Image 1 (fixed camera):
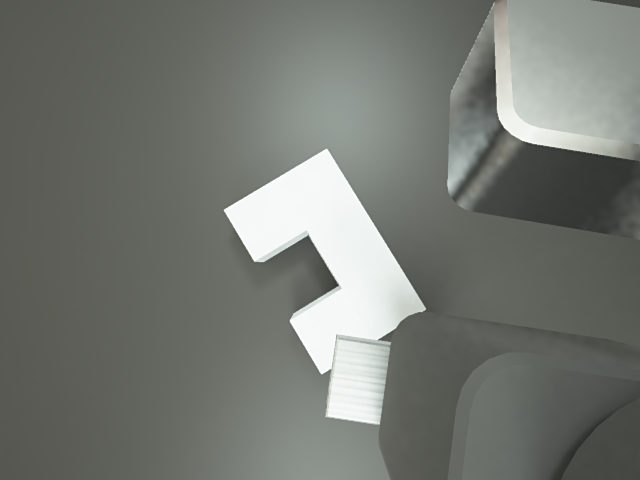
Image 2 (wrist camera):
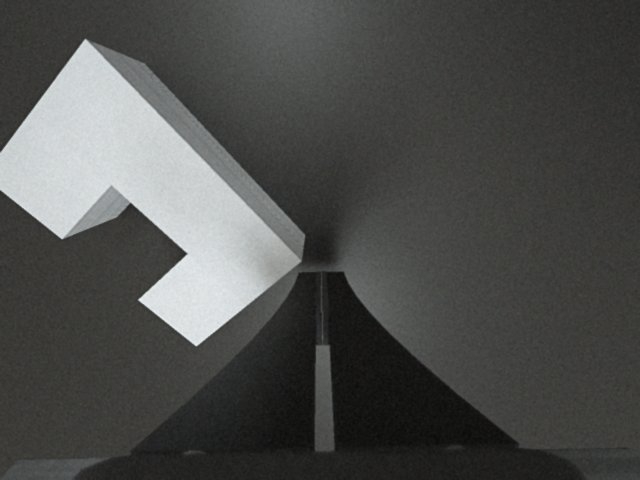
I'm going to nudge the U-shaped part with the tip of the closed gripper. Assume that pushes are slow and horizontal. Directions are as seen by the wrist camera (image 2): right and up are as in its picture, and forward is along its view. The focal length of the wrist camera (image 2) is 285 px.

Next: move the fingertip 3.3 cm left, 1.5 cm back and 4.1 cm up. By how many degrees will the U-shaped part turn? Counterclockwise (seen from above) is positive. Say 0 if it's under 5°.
29
